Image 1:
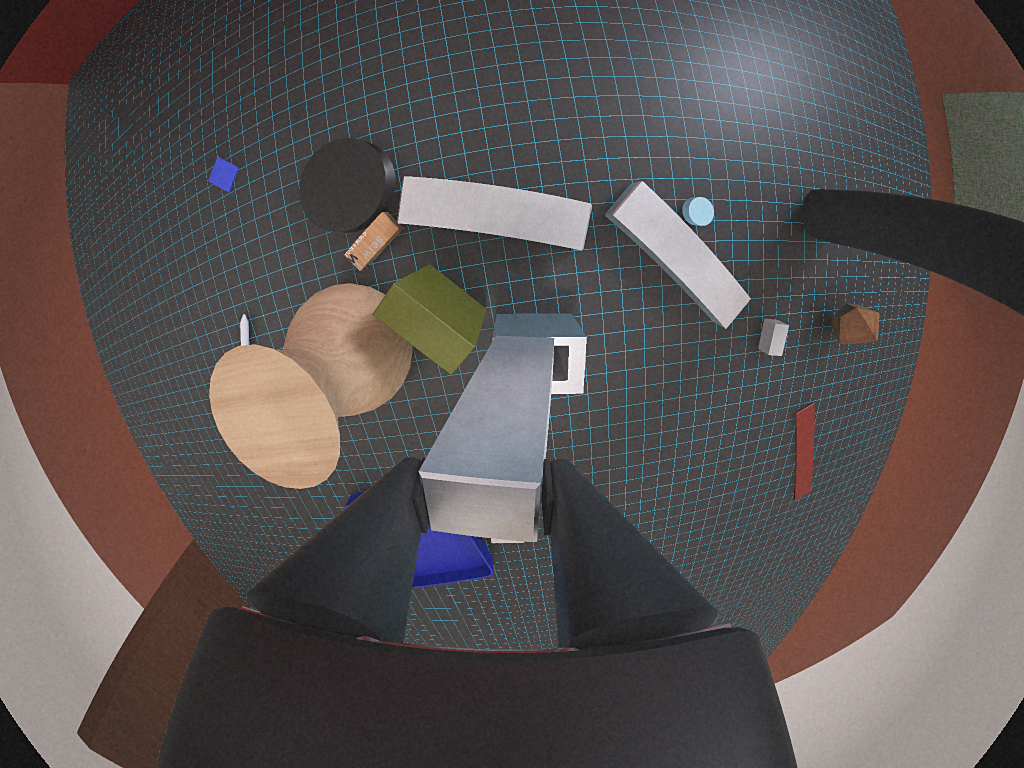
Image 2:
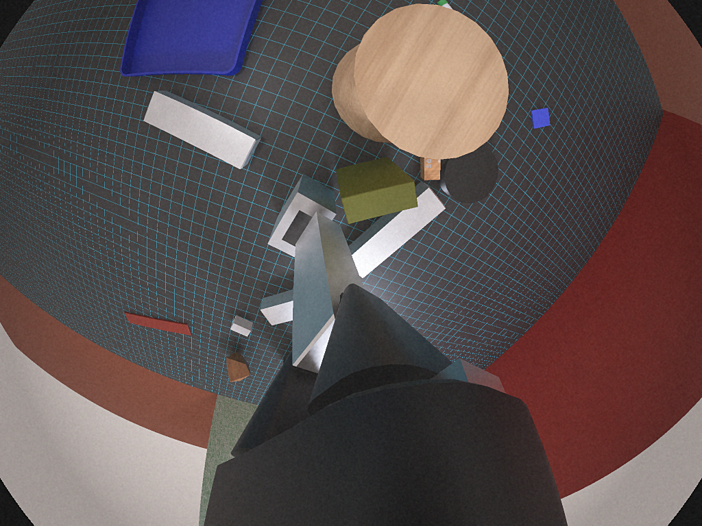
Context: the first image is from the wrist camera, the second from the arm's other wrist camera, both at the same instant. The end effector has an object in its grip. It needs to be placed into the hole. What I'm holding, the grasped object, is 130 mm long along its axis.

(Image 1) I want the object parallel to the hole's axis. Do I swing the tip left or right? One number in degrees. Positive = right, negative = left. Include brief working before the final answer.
Tip at (524, 355)
50 mm back along its center line: (514, 391)
If it were straight, that would be at (528, 392)
The difference has a component of 13.6 px left
At about 2.16 px/mm, that's 13.6 / 2.16 = 6.3 mm
Its tail end leans asin(6.3 / 50) = 7° that way, so its tip points right
=> -7
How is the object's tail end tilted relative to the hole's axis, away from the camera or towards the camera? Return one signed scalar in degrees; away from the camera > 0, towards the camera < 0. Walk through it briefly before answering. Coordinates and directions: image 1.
Tip at (524, 355)
50 mm back along its center line: (514, 391)
If it were straight, that would be at (528, 392)
The difference has a component of 2.2 px towards the camera
At about 1.95 px/mm, that's 2.2 / 1.95 = 1.1 mm
Its tail end leans asin(1.1 / 50) = 1° that way, so its tip points away from the camera
=> -1
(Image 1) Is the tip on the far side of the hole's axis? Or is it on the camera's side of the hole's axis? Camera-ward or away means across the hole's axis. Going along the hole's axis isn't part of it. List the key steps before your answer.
Image 1: tip at (524, 355), hole at (541, 363)
Image 2: tip at (317, 234), hole at (301, 231)
Let g be the gap along the axis, d the offset away from image 1's camera, and s the offset to the right in image 1
s ≈ -9.3 mm
In image 1 it looks -6.7 mm out along the axis: 0.37 g + 0.93 d + 0.05 s = -6.7
In image 2 it looks 0.2 mm out along the axis: 0.47 g - 0.2 d + 0.86 s = 0.2
Solving: g = 12.5 mm, d = -11.7 mm
=> Camera's side
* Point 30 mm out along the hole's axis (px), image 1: (545, 383)
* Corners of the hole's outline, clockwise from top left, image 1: (514, 346), (569, 345), (567, 380), (515, 381)
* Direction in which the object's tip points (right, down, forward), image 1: [0.13, -0.41, 0.90]
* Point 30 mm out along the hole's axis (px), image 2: (299, 248)
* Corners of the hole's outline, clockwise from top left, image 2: (299, 210), (323, 222), (304, 251), (281, 239)
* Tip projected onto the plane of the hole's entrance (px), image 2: (317, 227)
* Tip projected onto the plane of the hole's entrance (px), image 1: (524, 348)
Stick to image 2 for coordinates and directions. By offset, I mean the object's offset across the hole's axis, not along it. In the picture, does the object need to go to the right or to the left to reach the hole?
It needs to go to the left.
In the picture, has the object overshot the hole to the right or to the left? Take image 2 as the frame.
It has overshot to the right.
